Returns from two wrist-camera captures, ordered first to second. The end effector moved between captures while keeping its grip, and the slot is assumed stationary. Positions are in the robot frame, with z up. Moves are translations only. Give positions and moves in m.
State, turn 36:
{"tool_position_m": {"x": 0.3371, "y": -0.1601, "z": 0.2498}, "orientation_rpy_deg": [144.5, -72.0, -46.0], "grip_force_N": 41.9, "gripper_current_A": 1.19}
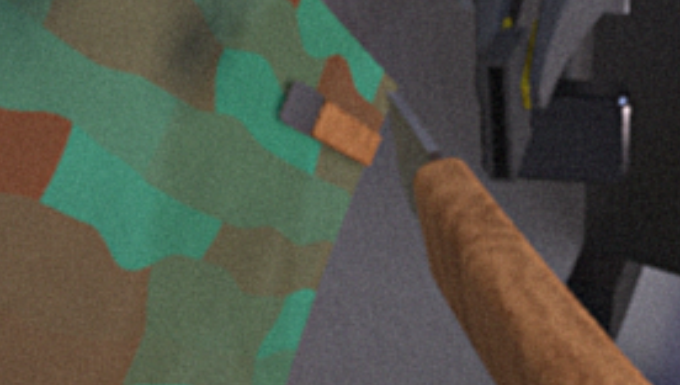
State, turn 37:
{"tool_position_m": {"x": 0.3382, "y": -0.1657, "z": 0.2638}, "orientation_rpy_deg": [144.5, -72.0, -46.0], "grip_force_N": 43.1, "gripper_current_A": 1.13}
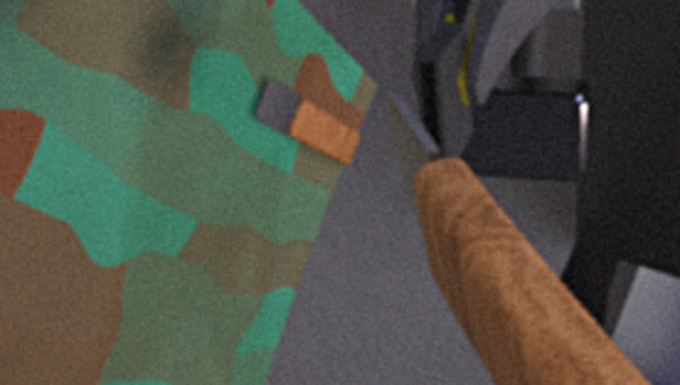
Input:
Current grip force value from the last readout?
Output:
43.1 N
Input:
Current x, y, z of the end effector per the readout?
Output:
{"x": 0.3382, "y": -0.1657, "z": 0.2638}
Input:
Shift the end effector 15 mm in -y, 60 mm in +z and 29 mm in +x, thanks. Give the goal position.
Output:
{"x": 0.3672, "y": -0.1807, "z": 0.3238}
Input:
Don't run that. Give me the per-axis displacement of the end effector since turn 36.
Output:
{"x": 0.0011, "y": -0.0056, "z": 0.0140}
